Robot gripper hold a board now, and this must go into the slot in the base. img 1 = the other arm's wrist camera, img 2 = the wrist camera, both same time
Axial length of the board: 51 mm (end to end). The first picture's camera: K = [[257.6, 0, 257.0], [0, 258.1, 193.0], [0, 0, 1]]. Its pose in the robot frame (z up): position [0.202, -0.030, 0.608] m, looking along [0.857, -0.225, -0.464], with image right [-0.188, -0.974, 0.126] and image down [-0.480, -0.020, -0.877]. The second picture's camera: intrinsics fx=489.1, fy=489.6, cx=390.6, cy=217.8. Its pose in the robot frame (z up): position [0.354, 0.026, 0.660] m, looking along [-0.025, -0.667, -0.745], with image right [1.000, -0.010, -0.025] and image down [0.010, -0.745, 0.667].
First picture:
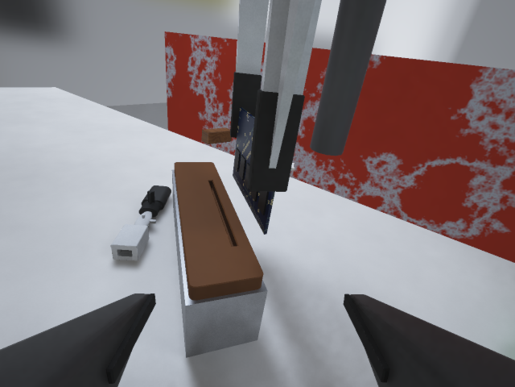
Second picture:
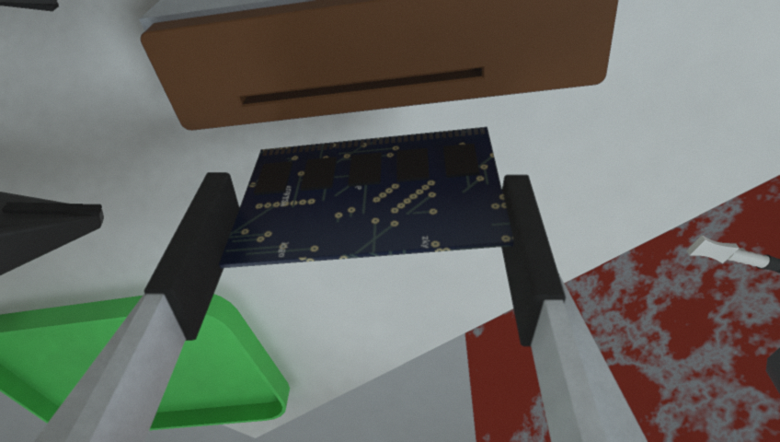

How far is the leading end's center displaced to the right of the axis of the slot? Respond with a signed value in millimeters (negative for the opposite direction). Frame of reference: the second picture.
6.4
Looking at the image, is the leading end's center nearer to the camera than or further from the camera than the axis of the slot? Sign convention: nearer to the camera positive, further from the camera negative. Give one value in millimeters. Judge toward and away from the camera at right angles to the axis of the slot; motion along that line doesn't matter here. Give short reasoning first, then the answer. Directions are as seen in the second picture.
The second picture: leading end at (371, 139), slot at (357, 87)
The first picture: leading end at (246, 199), slot at (220, 206)
Let g be the gap along the axis, d the offset away from the second picture's camera, and s the offset to the right in the second picture
s ≈ 6.4 mm
In the second picture it looks 15.3 mm out along the axis: 0.46 g + 0.89 d - 0.04 s = 15.3
In the first picture it looks 5.3 mm out along the axis: 0.85 g - 0.03 d + 0.52 s = 5.3
Solving: g = 2.9 mm, d = 16.0 mm
Final answer: -16.0
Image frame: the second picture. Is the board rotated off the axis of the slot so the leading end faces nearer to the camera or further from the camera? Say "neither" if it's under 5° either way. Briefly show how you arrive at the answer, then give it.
Leading end at (371, 139)
50 mm back along its center line: (362, 253)
If it were straight, that would be at (360, 251)
The difference has a component of 2.5 px further from the camera
At about 2.82 px/mm, that's 2.5 / 2.82 = 0.9 mm
Its rear end leans asin(0.9 / 50) = 1° that way, so its leading end points nearer to the camera
Final answer: neither
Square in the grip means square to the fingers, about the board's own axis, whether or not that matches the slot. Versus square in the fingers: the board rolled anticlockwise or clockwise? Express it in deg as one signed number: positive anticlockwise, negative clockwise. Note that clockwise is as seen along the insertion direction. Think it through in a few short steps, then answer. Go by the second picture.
Across its leading end, its midline runs from (266, 150) to (482, 128)
Square in the fingers, that would run from (263, 140) to (481, 139)
So it's rolled about 7° anticlockwise
Final answer: 7
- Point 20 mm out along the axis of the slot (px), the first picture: (222, 177)
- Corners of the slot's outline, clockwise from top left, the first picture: (208, 180), (212, 180), (237, 244), (231, 245)
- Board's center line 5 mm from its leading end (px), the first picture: (247, 193)
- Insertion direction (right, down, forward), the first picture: [-0.13, 0.88, 0.46]
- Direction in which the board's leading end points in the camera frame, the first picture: [-0.14, 0.88, 0.45]
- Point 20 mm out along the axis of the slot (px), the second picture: (352, 121)
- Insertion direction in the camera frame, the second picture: [0.03, -0.67, 0.74]
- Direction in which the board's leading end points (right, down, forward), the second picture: [0.02, -0.68, 0.73]
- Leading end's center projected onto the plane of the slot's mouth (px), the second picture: (372, 135)
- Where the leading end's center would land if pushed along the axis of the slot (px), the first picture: (246, 203)
